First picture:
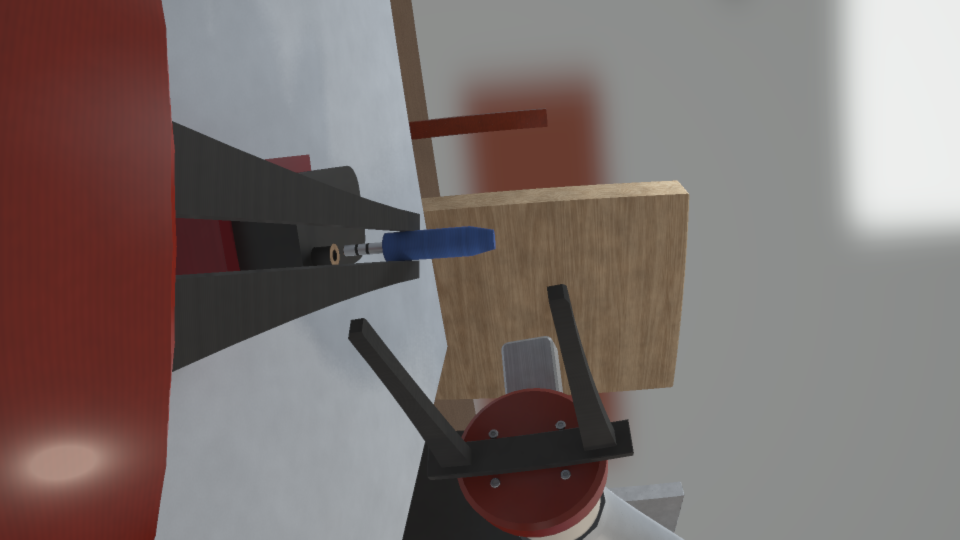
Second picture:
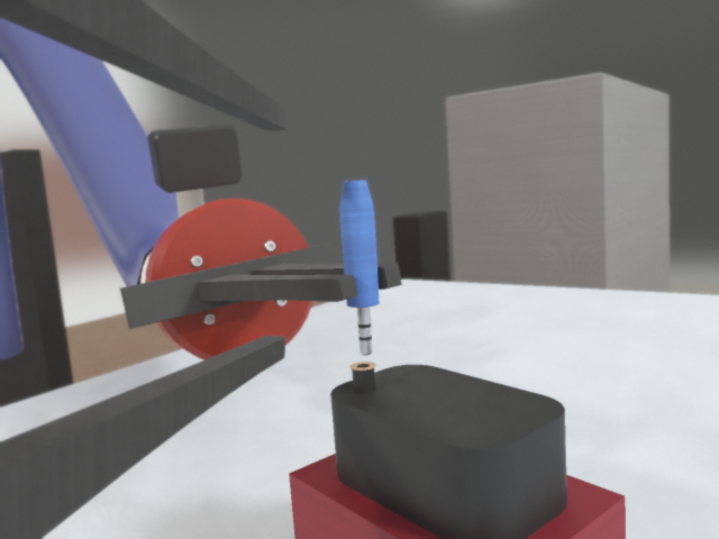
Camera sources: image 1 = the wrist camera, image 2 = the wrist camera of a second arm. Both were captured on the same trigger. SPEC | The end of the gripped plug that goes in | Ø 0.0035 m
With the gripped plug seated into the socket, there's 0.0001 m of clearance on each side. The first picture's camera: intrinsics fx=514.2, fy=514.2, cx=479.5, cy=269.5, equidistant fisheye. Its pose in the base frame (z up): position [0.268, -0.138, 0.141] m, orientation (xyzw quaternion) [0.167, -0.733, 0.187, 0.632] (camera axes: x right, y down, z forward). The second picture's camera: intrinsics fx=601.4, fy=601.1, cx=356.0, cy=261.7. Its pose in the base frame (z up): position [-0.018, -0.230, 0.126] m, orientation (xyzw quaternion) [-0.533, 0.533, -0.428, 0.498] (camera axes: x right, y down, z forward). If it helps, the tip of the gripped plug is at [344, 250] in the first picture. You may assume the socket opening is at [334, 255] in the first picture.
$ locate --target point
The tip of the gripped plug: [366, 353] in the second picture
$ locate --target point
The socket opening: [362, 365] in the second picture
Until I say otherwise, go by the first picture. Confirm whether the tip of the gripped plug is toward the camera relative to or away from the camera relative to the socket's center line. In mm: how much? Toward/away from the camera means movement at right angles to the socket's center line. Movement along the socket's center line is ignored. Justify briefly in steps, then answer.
The first picture: tip at [344, 250], socket at [334, 255]
The second picture: tip at [366, 353], socket at [362, 365]
Let g be the gap along the axis, d the offset away from the first picture's camera, and s the offset downward in the first picture
s ≈ -1.2 mm
In the first picture it looks 3.1 mm out along the axis: 0.92 g + 0.4 d = 3.1
In the second picture it looks 3.2 mm out along the axis: 0.95 g - 0.27 d - 0.14 s = 3.2
Solving: g = 3.3 mm, d = 0.2 mm
Final answer: 0.2 mm away
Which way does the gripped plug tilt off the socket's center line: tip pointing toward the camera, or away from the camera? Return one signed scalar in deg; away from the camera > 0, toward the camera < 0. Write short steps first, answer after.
Tip at [344, 250]
30 mm back along its center line: [437, 243]
If it were straight, that would be at [437, 243]
The difference has a component of 0.3 px away from the camera
At about 0.7 px/mm, that's 0.3 / 0.7 = 0.4 mm
Its back end leans asin(0.4 / 30) = 1° that way, so its tip points toward the camera
Final answer: -1
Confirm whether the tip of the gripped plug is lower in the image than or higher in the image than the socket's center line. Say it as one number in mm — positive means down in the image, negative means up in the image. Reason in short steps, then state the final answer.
Tip at [344, 250], socket at [334, 255]
Gap along the axis ≈ 3.3 mm
Pushed straight in, it lands at [334, 251]
Its miss has a component of 3.8 px up in the image
Scale that way ≈ 3.18 px/mm
Offset = 3.8 / 3.18 = 1.2 mm
Final answer: -1.2
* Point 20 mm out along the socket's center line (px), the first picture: [394, 250]
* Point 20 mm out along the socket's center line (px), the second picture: [357, 294]
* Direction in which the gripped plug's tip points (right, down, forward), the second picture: [0.07, 0.99, 0.15]
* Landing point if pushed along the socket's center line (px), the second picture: [367, 365]
